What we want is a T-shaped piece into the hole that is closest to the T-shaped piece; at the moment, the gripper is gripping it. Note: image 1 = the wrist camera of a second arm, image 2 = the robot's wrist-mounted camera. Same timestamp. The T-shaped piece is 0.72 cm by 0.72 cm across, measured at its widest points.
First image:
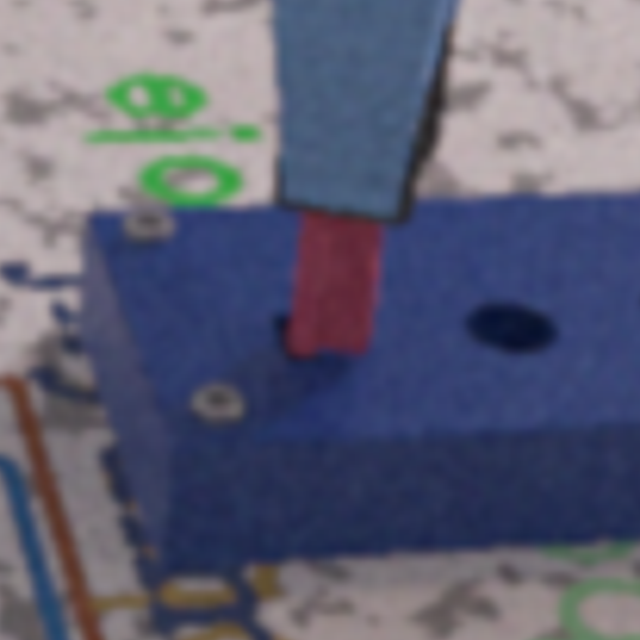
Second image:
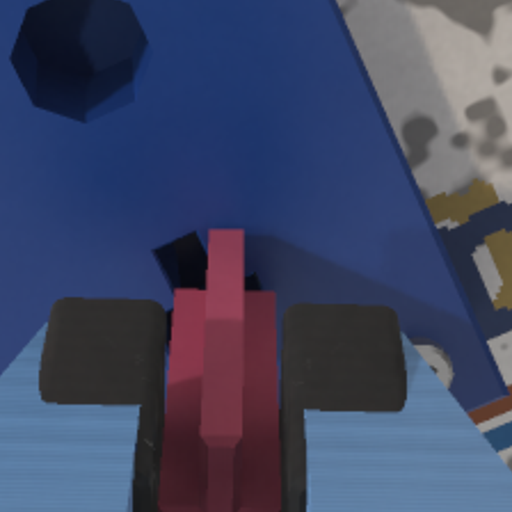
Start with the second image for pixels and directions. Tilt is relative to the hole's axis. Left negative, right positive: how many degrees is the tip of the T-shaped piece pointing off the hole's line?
5°

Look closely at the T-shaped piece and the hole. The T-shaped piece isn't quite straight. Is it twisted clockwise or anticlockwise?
clockwise

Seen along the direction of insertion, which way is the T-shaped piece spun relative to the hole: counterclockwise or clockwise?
It's spun clockwise.

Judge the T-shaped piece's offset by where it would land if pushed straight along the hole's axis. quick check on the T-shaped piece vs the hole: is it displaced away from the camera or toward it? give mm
toward the camera, 1.2 mm

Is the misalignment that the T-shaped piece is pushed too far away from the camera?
No

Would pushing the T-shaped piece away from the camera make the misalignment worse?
No

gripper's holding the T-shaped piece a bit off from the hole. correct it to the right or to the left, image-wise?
to the left

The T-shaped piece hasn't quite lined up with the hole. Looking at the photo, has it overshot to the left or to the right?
It has overshot to the right.
